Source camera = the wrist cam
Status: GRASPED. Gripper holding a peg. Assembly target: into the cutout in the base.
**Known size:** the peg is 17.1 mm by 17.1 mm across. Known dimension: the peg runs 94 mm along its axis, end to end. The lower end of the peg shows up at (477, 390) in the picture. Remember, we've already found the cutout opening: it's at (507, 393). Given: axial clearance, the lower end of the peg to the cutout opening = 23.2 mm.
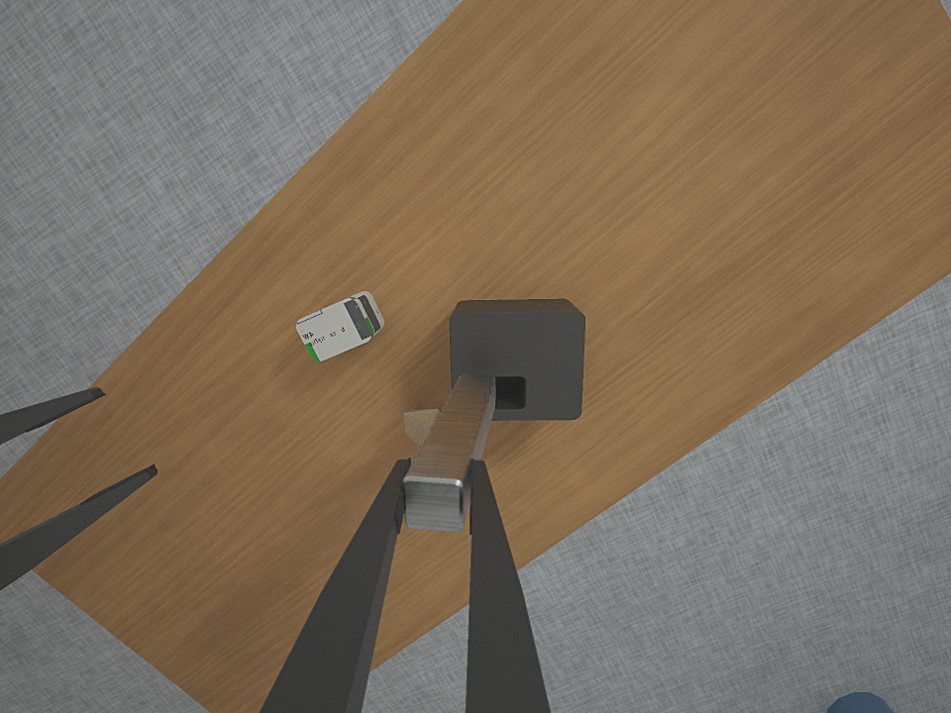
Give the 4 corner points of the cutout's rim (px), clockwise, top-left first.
(490, 377), (525, 377), (524, 409), (490, 410)

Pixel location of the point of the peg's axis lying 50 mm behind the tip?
(459, 437)

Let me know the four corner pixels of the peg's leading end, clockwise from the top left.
(461, 374), (494, 376), (493, 406), (462, 404)

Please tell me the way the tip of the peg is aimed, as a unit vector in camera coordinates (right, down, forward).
[0.14, -0.27, 0.95]

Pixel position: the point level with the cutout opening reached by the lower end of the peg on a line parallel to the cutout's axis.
(479, 375)

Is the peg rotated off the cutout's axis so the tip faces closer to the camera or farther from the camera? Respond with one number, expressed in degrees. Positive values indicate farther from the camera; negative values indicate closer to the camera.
-1

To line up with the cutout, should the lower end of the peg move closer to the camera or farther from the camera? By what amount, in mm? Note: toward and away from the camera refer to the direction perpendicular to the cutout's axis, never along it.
Farther, 10.0 mm

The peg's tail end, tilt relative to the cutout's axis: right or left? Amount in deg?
Left, 6°

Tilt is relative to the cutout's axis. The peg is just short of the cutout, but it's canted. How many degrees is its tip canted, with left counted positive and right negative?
-6°

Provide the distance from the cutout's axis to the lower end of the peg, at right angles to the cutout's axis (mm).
17.9 mm
